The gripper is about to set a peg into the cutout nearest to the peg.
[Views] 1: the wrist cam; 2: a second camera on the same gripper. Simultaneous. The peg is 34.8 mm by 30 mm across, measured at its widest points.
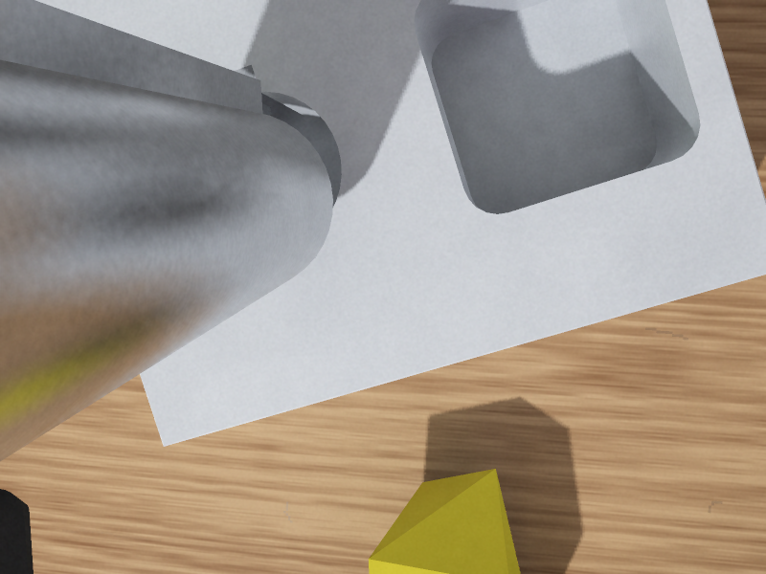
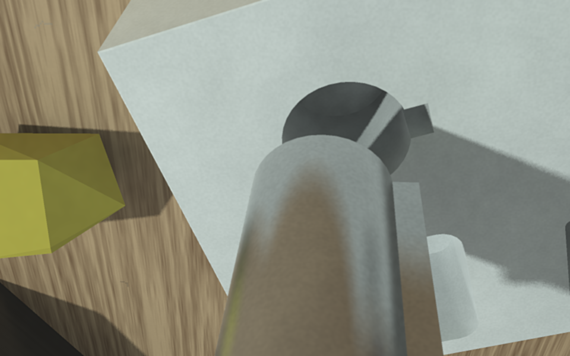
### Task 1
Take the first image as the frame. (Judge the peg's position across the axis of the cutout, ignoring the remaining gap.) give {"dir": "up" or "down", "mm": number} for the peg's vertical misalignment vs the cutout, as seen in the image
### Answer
{"dir": "down", "mm": 5.8}
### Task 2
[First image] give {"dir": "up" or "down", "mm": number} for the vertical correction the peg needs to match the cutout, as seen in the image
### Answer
{"dir": "up", "mm": 5.8}
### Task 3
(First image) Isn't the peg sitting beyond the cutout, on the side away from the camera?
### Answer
No
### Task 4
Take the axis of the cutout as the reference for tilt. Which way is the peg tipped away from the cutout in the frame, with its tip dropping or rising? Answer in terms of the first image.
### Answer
rising
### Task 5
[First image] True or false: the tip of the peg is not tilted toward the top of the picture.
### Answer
False
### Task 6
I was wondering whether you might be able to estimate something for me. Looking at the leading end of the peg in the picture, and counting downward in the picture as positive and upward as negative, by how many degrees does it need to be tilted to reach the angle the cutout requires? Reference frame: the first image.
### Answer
+4°
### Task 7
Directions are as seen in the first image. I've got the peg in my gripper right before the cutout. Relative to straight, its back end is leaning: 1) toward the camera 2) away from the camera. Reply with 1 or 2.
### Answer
1
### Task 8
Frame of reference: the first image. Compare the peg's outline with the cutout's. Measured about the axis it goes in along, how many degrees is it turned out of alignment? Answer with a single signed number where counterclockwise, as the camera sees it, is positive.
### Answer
-16 degrees
